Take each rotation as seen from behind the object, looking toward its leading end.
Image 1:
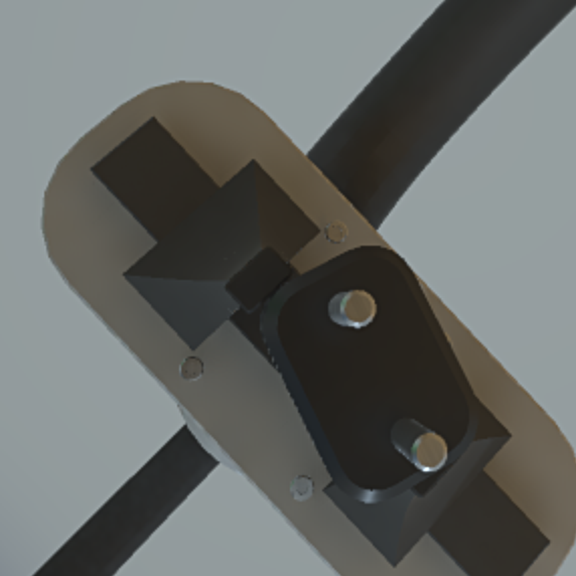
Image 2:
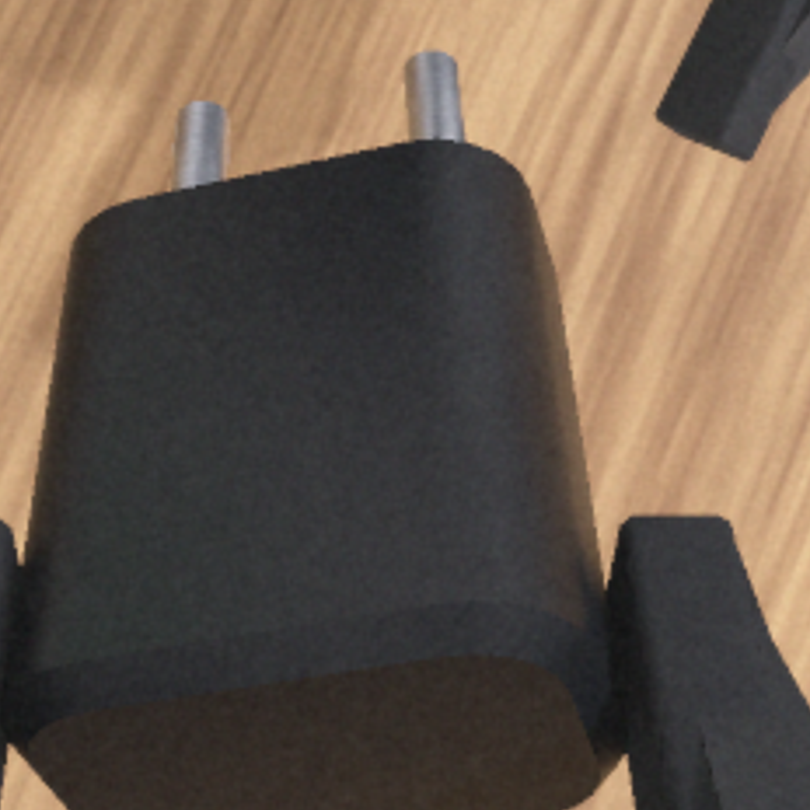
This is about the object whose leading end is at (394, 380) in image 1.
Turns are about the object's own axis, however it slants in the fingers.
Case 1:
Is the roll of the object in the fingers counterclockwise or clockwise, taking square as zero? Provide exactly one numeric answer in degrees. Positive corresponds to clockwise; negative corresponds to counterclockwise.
-16
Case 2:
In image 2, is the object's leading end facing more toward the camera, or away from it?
Away
